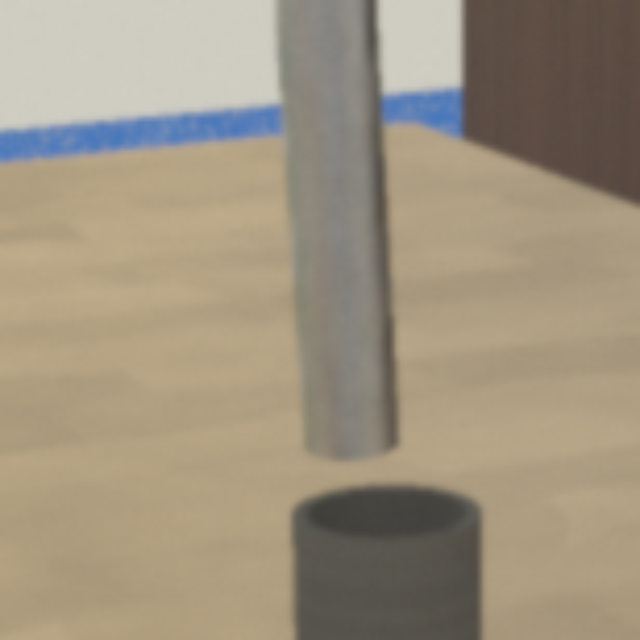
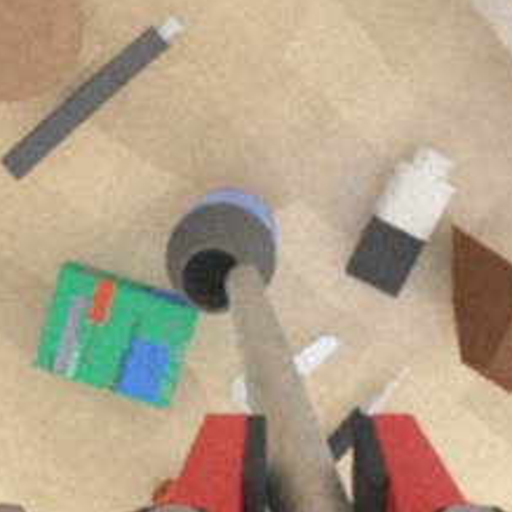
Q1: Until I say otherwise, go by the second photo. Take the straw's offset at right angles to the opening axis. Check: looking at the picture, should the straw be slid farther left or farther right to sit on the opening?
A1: Farther left

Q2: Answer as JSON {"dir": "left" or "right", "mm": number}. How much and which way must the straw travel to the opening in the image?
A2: {"dir": "left", "mm": 9.0}

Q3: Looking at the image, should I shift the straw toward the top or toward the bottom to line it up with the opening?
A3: Shift it toward the bottom of the image.

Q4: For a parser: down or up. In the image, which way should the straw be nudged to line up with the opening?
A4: down

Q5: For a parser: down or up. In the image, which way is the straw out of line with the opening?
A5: up

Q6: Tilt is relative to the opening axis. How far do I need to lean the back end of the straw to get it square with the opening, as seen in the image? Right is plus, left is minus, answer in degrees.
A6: -5.2°
